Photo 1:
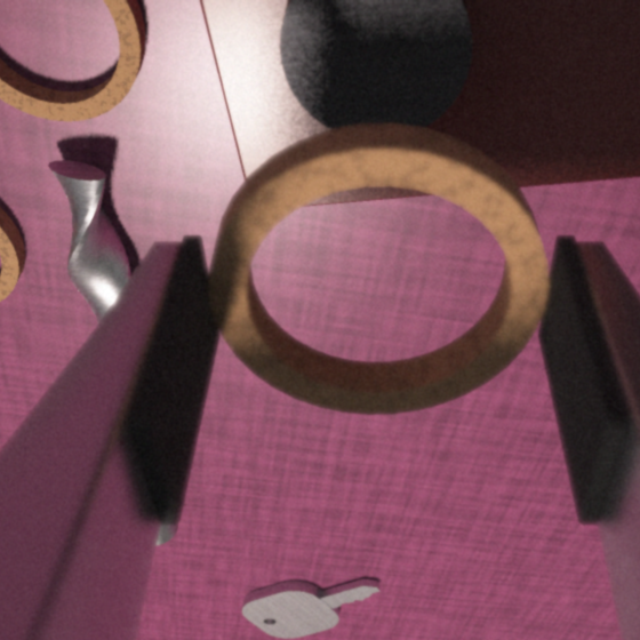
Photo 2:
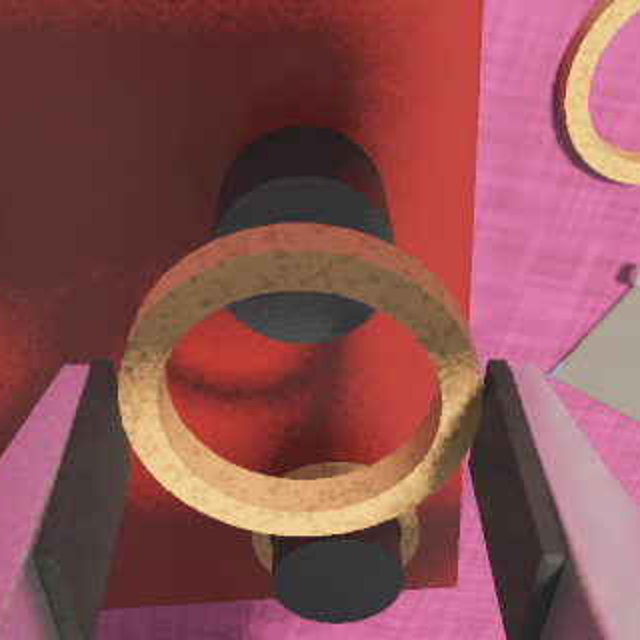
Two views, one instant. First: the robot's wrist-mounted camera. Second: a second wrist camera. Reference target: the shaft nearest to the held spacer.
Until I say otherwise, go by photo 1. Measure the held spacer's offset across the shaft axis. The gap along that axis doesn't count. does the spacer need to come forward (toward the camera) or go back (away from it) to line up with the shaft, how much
forward, 6.8 mm
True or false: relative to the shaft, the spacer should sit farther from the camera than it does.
False
